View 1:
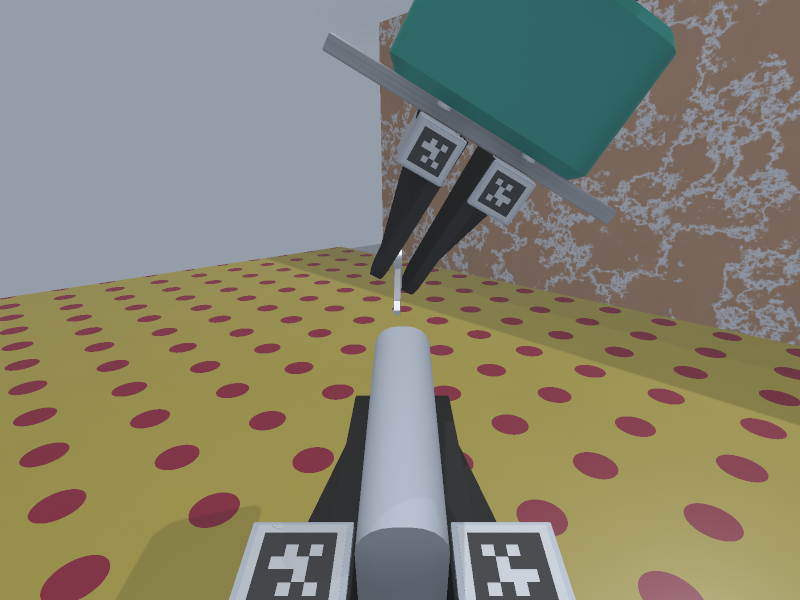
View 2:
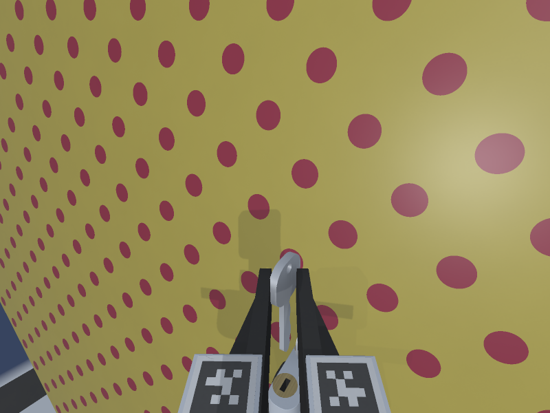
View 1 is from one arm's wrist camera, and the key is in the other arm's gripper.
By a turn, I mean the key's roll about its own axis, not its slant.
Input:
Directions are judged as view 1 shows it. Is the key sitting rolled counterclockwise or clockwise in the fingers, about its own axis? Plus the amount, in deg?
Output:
29° counterclockwise
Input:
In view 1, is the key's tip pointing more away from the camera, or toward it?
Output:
toward
